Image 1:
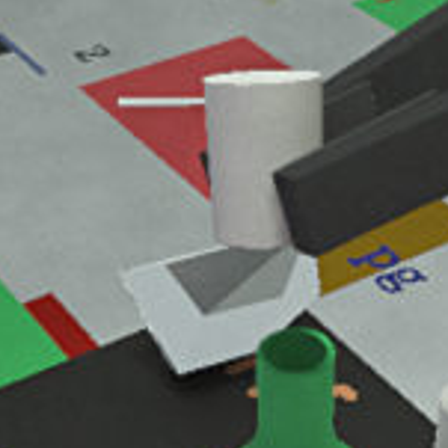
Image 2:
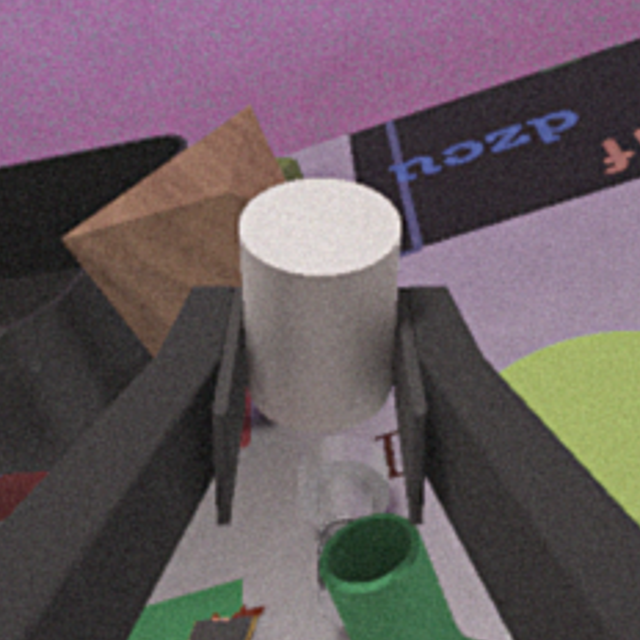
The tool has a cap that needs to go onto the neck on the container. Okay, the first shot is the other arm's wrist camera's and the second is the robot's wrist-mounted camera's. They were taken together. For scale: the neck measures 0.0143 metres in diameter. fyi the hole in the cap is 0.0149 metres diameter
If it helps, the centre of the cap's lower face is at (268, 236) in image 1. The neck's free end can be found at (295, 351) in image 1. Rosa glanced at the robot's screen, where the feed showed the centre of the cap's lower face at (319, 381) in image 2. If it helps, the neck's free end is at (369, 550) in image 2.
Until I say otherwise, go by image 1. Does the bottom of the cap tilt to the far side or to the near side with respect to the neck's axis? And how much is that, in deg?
Near side, 21 deg
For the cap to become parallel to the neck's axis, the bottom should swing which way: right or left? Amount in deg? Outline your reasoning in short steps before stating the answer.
Bottom at (268, 236)
20 mm back along its center line: (263, 108)
If it were straight, that would be at (266, 123)
The difference has a component of 3.2 px left
At about 6.48 px/mm, that's 3.2 / 6.48 = 0.5 mm
Its rear end leans asin(0.5 / 20) = 1° that way, so its bottom points right
Answer: Left, 1 deg
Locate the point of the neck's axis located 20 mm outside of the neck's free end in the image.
(295, 257)
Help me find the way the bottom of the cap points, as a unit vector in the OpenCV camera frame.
[0.04, 0.90, 0.44]
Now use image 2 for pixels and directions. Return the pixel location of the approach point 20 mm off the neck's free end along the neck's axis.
(319, 433)
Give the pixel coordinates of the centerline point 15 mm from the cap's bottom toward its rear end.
(319, 289)
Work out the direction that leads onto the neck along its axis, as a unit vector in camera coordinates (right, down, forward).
[0.33, 0.84, 0.42]
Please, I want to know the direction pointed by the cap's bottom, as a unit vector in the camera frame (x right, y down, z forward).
[0.00, 0.81, 0.59]
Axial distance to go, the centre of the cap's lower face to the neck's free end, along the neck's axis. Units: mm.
24.8 mm
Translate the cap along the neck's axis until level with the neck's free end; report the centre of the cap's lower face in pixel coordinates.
(379, 526)
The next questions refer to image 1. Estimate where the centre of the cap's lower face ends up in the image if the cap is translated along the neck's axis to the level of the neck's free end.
(271, 353)
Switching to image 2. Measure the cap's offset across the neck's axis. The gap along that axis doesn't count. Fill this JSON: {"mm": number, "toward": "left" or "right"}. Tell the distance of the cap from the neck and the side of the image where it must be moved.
{"mm": 2.6, "toward": "left"}
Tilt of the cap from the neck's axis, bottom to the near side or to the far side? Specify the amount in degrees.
Far side, 14 deg
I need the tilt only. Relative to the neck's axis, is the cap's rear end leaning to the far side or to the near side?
Near side
